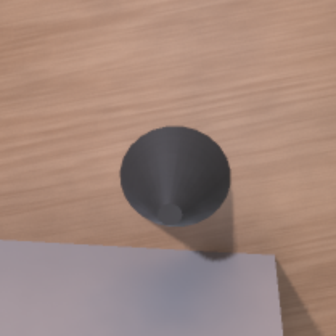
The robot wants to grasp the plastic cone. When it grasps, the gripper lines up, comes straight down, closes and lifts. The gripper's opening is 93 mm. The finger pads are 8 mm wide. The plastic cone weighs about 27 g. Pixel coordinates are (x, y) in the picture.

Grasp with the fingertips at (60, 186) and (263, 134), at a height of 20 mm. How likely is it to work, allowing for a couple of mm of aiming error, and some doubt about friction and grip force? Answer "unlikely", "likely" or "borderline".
unlikely
